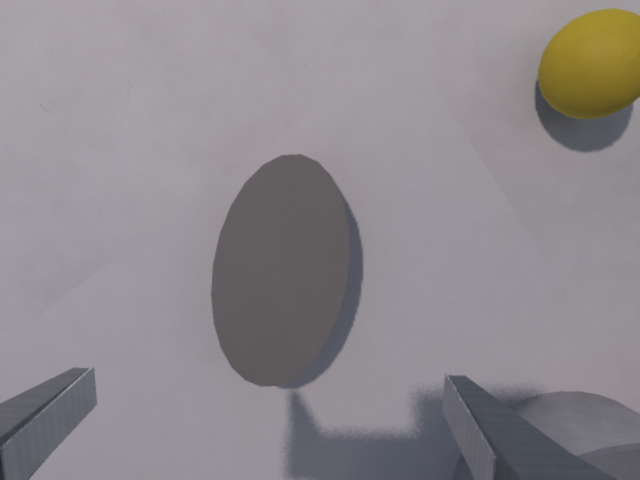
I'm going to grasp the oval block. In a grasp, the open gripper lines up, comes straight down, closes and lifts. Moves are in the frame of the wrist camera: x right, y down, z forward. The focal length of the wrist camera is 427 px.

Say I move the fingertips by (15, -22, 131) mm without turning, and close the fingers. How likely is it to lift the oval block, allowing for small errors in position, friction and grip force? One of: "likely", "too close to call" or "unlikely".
unlikely

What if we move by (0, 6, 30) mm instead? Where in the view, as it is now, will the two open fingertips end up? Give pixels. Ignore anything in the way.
(142, 371) and (417, 377)

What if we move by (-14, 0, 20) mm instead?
(86, 363) and (381, 369)

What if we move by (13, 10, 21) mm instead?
(172, 394) and (466, 400)
